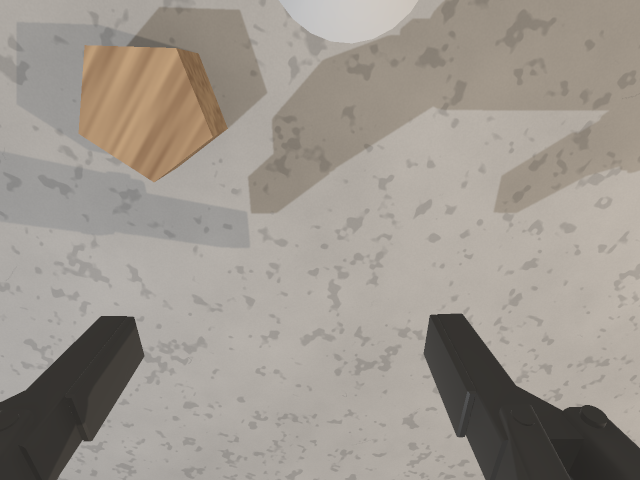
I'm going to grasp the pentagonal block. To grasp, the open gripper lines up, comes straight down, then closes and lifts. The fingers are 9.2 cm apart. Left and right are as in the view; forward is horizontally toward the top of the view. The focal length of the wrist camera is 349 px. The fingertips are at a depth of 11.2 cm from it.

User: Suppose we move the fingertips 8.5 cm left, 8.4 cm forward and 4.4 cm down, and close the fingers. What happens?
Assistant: A finger hits the pentagonal block on the way in.
